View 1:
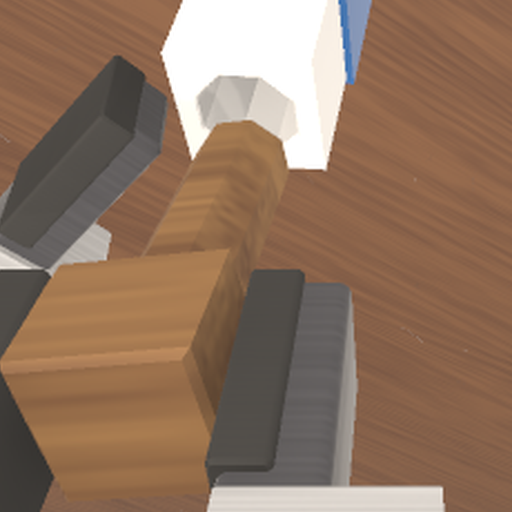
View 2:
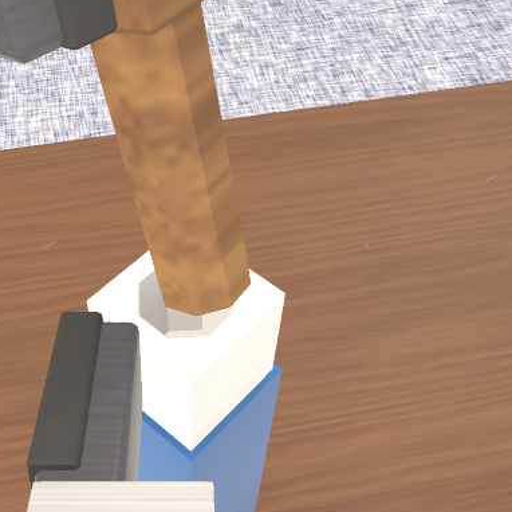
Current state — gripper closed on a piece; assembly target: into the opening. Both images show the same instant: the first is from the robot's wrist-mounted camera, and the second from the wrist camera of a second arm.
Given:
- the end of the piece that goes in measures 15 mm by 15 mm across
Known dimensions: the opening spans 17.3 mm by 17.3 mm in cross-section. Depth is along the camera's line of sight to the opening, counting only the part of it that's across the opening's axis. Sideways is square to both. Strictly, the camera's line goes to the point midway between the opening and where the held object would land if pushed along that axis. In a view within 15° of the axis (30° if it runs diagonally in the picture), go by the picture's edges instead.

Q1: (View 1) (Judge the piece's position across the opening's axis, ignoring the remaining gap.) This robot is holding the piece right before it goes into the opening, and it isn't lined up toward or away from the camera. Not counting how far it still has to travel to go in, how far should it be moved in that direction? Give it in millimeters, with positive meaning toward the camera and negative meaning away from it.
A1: +4 mm
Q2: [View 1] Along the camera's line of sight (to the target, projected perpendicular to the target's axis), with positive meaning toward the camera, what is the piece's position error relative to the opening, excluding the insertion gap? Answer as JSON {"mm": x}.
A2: {"mm": -4}
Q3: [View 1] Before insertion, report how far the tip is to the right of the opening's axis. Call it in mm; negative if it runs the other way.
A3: 2
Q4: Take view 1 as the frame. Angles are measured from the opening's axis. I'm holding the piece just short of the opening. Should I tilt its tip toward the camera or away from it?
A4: Toward the camera.
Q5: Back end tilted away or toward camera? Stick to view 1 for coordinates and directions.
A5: toward
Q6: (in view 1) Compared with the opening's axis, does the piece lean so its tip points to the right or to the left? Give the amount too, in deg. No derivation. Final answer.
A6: right, 4°
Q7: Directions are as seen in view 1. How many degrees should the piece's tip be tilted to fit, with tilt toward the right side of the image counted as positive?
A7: -4°
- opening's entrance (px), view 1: (247, 116)
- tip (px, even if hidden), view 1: (245, 158)
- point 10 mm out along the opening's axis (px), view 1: (235, 155)
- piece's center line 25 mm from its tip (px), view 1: (212, 231)
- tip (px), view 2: (205, 288)
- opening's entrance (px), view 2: (186, 295)
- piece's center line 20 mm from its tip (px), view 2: (182, 188)
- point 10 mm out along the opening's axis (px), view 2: (185, 260)
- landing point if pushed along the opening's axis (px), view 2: (205, 308)
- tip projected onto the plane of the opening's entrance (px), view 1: (252, 134)
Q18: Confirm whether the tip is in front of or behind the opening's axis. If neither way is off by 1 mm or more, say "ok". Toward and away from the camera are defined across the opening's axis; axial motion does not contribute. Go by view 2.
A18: in front
